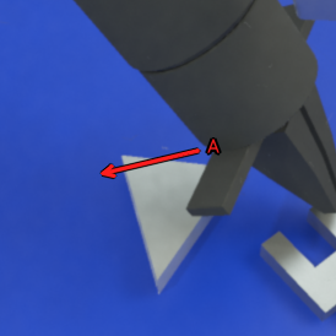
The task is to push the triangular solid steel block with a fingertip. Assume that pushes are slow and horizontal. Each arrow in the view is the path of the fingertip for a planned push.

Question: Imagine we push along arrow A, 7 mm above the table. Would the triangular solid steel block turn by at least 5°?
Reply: Yes
